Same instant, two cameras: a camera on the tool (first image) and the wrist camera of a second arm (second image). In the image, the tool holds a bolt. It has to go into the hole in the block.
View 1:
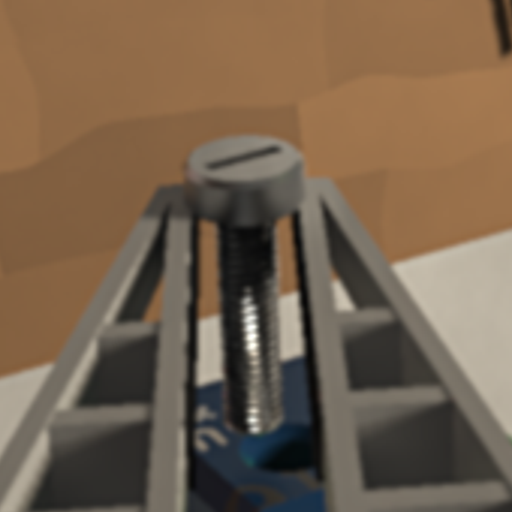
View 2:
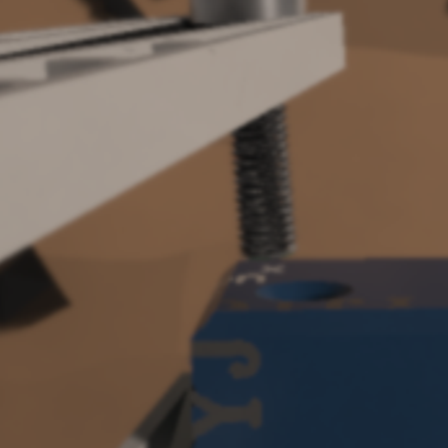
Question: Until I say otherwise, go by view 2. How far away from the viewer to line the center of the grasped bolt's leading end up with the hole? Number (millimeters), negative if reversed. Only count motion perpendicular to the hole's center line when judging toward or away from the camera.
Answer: -0.8
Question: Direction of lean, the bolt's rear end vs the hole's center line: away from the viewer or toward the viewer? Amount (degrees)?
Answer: 5° toward
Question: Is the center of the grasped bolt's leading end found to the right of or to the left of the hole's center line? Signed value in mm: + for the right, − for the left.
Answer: -3.6
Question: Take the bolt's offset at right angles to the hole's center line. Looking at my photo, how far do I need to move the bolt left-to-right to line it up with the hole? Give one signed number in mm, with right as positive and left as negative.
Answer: +3.6 mm
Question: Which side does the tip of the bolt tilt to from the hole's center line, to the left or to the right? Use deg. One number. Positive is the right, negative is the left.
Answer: 3
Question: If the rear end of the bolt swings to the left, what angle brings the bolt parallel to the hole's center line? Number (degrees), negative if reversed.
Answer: -3
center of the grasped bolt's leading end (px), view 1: (253, 419)
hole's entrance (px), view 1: (288, 447)
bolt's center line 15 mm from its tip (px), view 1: (248, 283)
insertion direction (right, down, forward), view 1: [0.01, 0.98, 0.20]
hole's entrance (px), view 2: (304, 290)
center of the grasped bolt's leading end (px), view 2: (268, 252)
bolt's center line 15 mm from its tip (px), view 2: (257, 107)
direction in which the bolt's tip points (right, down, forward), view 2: [0.04, 0.98, 0.21]
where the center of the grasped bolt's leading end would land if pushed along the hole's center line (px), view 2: (269, 289)
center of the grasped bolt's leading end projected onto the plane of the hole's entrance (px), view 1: (254, 455)
